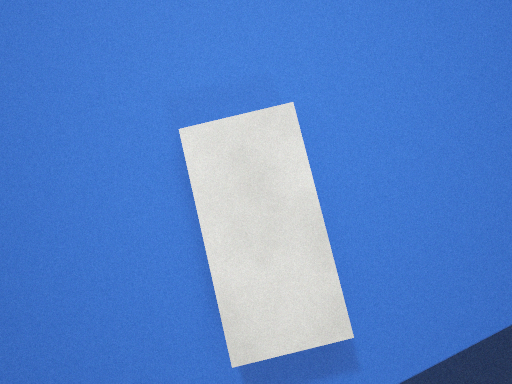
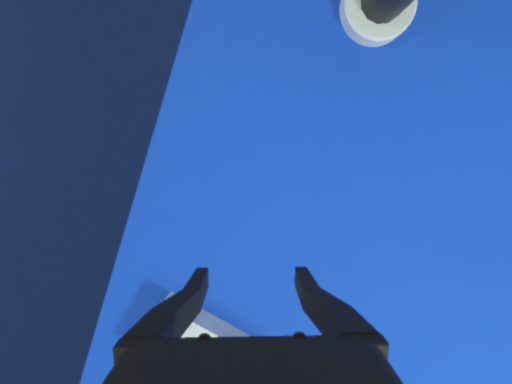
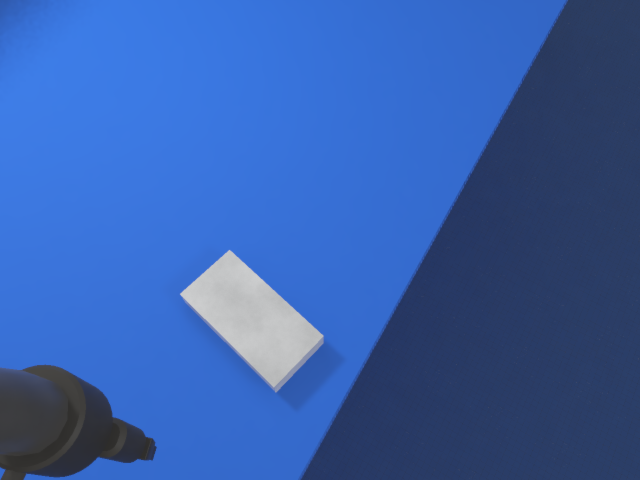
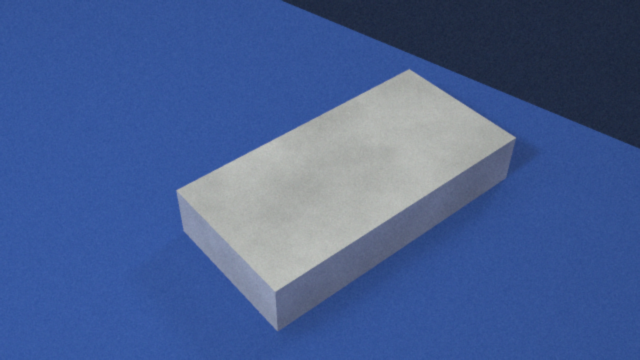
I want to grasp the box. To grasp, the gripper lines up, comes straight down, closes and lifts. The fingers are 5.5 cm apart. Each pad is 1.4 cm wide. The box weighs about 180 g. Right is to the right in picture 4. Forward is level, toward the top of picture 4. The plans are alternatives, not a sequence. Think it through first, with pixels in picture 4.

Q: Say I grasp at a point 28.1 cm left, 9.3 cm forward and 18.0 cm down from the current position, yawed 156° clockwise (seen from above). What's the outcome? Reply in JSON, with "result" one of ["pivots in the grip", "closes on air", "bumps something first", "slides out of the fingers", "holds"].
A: Open fingertips: (193, 184) and (191, 250)
Their height above the table: 2.1 cm
Way in: clear.
The fingers overlap it by 1.5 cm from their tips.
They meet a corner or a slope.
That's too steep for friction to hold.
Answer: {"result": "slides out of the fingers"}

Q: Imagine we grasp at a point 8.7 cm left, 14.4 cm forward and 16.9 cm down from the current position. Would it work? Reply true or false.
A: Open fingertips: (492, 174) and (504, 121)
Their height above the table: 3.3 cm
Way in: clear.
The fingers overlap it by 0.4 cm from their tips.
They meet a corner or a slope.
That's too steep for friction to hold.
Answer: false
